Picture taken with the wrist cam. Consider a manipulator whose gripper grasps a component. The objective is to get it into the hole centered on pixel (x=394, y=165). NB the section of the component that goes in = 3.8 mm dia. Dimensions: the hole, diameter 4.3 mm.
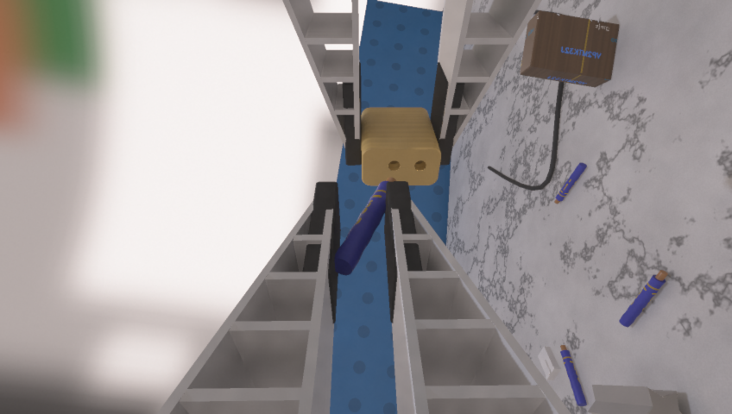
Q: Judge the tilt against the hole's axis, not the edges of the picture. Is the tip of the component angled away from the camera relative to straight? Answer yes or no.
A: yes
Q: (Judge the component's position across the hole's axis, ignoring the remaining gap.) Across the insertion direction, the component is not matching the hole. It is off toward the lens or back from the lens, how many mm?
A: Toward the lens, 4 mm.
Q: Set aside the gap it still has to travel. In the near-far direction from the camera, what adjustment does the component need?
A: Move it farther from the camera.
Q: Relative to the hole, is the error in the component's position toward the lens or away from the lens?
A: Toward the lens
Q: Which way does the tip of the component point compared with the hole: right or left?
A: Right
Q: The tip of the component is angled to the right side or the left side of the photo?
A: It is angled to the right side.
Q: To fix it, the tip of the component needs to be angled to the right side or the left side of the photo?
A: It needs to be angled to the left side.
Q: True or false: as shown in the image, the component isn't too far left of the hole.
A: False
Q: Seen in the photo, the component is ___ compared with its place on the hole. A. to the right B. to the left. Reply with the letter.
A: B
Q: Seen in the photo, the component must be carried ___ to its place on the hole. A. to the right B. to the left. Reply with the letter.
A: A
